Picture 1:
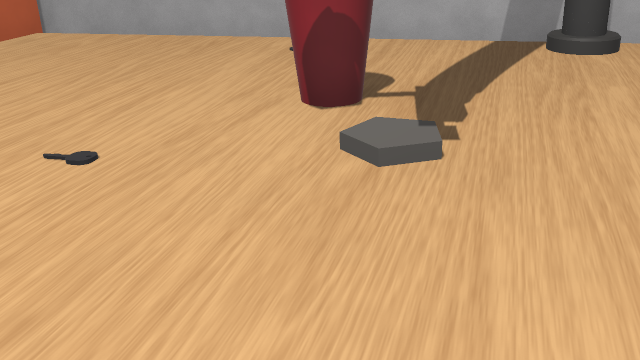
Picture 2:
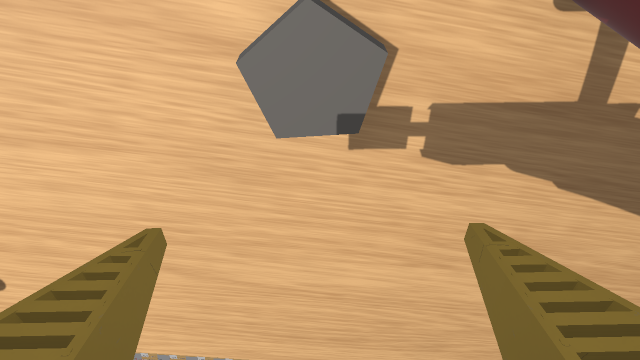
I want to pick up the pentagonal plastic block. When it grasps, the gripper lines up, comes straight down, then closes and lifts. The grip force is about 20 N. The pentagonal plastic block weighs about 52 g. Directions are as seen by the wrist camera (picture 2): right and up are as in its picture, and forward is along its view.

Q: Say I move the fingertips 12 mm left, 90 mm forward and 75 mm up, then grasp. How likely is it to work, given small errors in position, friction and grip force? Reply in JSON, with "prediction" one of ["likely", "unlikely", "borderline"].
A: {"prediction": "borderline"}
